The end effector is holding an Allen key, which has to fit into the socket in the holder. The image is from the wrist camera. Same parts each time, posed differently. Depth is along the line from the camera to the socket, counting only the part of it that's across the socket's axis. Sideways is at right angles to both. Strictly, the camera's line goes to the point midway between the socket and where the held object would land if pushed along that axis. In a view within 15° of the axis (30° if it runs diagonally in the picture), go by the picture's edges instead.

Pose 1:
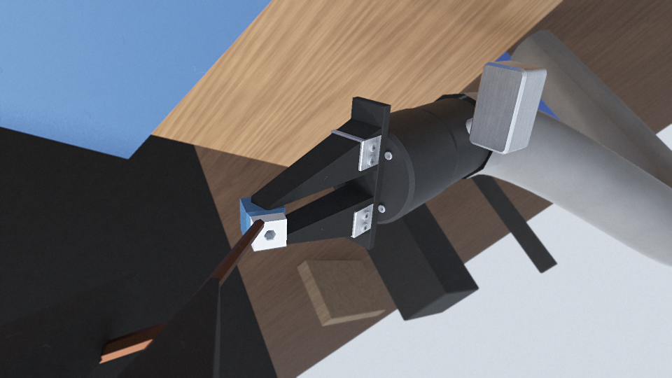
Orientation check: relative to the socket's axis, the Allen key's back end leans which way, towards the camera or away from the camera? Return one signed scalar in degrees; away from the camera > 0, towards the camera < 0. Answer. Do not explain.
-23
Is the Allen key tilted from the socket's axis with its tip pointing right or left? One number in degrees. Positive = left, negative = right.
-19
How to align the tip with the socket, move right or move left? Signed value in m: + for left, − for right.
-0.0019
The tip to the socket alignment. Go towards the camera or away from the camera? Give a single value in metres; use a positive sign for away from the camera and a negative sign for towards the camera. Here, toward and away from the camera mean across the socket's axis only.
0.0087
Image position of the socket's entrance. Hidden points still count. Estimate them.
[270, 235]

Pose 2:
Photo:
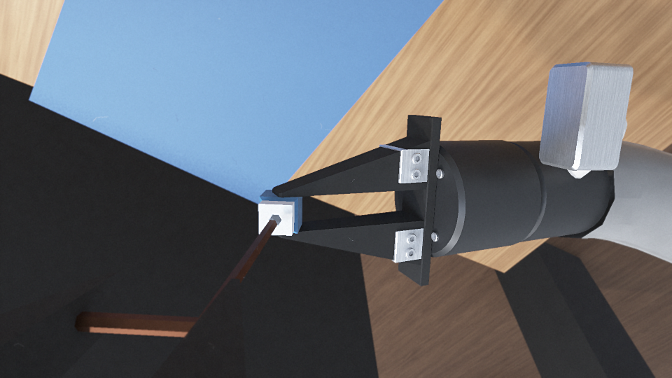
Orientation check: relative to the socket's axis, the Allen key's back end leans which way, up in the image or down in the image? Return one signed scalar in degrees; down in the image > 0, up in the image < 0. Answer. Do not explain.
0
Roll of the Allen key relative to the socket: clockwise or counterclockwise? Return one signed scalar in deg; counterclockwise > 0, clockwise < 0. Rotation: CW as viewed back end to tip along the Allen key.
0
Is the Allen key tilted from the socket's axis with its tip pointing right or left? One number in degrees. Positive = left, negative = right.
0
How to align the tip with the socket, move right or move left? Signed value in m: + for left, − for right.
0.0000
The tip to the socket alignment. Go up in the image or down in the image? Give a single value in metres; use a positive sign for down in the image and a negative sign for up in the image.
0.0000
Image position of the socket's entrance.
[275, 219]

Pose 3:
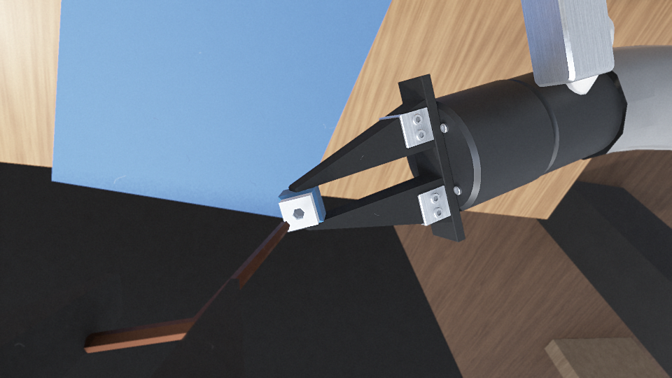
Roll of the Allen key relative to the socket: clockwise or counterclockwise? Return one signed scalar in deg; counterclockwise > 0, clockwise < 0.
-2
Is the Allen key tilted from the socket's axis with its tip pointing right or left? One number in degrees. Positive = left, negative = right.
-4
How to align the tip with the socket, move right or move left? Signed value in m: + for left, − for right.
-0.0026
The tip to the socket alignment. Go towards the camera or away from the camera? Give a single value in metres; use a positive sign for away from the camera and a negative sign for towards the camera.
-0.0035
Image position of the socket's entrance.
[298, 213]

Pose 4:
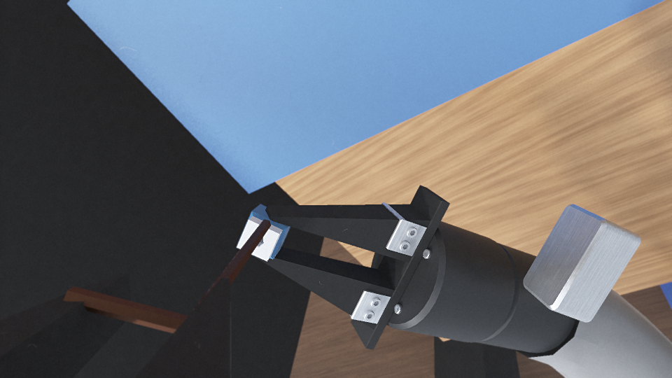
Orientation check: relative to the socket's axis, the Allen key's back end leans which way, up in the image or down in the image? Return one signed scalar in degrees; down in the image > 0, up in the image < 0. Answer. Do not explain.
2
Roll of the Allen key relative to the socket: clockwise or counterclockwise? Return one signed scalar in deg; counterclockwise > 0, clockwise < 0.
10
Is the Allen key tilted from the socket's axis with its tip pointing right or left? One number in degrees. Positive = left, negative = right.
2
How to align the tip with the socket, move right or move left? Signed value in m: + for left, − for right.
0.0045
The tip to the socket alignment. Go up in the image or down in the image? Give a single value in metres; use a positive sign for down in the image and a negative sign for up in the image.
0.0083
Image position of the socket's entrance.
[257, 240]

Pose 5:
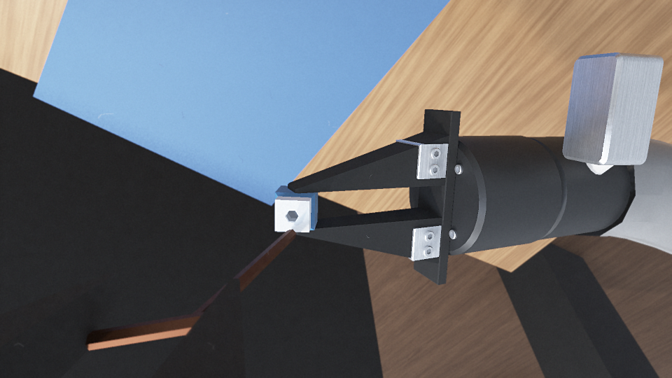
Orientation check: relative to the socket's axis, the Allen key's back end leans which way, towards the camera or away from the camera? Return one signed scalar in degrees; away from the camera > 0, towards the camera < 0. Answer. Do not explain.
0
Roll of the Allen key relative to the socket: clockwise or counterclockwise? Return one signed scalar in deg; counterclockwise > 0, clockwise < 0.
15
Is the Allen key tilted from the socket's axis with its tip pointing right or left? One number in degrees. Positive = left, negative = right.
-7
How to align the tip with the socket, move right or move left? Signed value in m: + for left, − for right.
0.0033
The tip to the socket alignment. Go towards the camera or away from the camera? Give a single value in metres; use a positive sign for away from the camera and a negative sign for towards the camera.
-0.0064
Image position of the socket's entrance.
[292, 216]

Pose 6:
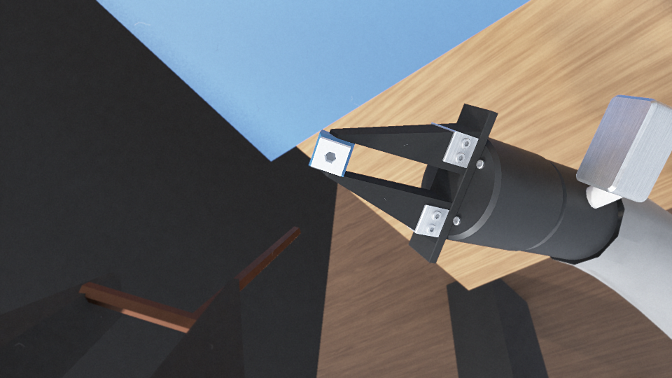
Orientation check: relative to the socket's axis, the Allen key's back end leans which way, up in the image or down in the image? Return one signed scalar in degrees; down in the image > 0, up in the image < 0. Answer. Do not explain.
-3
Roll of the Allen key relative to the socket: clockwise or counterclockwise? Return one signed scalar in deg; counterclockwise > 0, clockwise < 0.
7
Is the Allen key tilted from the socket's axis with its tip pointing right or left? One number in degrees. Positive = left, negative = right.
-8
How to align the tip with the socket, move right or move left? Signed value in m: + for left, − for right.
-0.0133
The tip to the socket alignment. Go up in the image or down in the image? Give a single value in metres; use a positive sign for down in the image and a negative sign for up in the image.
-0.0286
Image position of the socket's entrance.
[330, 157]

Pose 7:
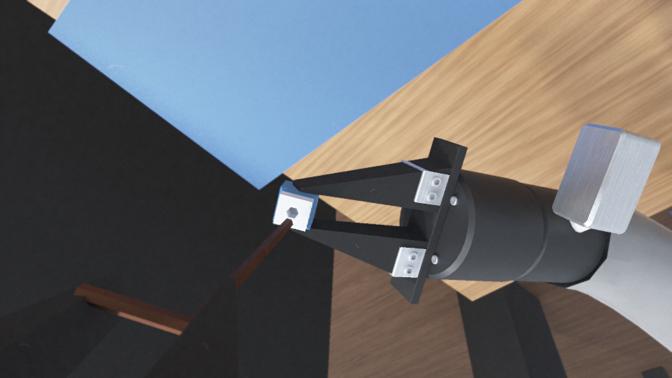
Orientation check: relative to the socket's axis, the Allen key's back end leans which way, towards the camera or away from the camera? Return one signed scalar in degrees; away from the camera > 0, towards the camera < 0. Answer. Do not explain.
4
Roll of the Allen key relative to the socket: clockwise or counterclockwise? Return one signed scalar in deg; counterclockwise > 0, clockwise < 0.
1
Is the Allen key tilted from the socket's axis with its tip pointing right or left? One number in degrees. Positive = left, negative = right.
-5
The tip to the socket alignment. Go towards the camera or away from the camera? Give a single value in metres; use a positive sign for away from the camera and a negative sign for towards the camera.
-0.0016
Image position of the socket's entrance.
[292, 212]

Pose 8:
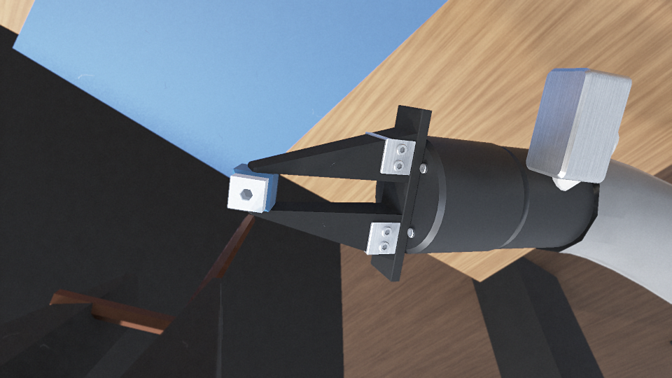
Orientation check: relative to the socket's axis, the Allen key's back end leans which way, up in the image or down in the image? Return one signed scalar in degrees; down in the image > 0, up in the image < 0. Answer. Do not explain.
1
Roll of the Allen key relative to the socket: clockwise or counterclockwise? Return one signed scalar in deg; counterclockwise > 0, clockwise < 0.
-7
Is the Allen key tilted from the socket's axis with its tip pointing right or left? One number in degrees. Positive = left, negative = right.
3
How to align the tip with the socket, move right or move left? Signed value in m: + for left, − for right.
0.0012
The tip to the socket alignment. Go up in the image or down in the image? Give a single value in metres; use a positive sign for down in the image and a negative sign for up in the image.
-0.0106
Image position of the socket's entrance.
[246, 194]
